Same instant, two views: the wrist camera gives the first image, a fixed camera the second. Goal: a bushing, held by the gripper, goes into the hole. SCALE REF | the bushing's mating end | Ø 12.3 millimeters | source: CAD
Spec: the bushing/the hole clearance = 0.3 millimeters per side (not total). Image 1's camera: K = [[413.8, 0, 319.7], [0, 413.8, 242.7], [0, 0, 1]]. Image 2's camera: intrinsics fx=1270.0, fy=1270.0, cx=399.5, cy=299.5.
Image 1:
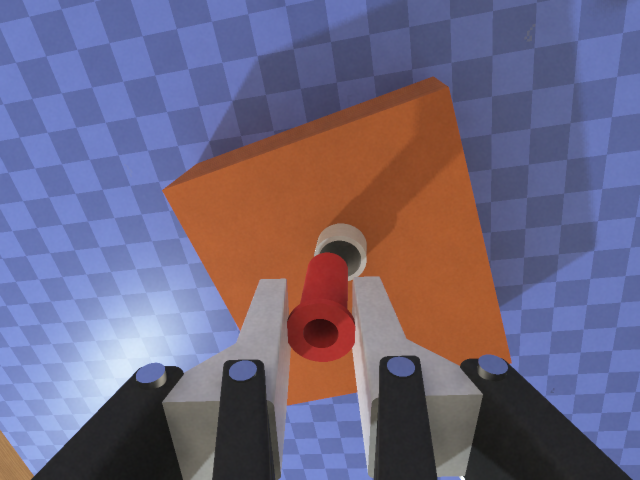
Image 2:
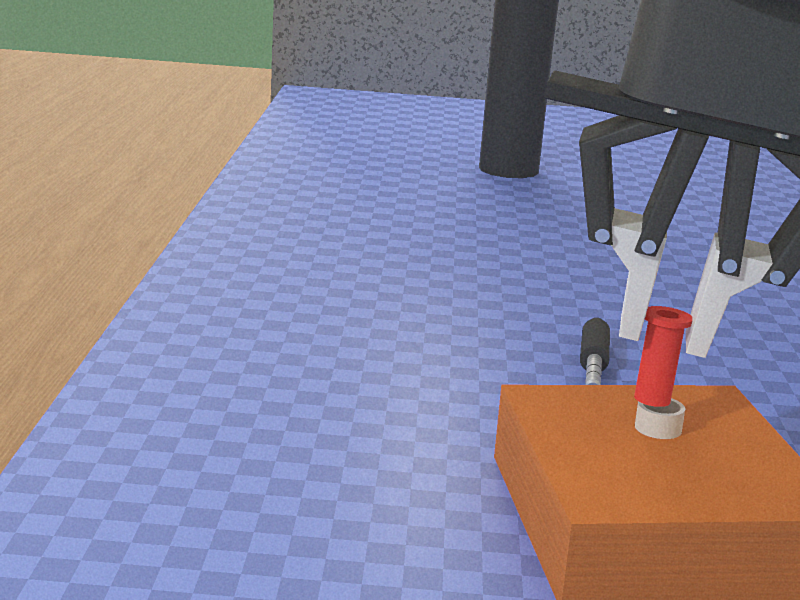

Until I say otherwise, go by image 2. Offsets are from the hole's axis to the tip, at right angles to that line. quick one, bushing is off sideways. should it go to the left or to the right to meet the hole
to the right
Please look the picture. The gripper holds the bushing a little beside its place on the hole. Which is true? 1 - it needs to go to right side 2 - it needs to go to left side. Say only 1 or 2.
1
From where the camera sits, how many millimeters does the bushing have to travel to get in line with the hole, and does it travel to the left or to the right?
3.4 mm, to the right
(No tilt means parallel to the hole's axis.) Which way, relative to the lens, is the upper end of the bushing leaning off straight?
Away from the lens
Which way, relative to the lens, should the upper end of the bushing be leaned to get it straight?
Toward the lens
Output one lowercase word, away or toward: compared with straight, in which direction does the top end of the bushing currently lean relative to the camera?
away
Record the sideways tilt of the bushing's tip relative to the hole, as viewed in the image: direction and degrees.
Left, 2°
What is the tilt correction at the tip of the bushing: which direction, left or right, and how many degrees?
Right, 2°
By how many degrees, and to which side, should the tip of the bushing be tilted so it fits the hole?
2° to the right
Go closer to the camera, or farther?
Farther.
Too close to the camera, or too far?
Too close.
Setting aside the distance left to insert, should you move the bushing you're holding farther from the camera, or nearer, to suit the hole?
Farther
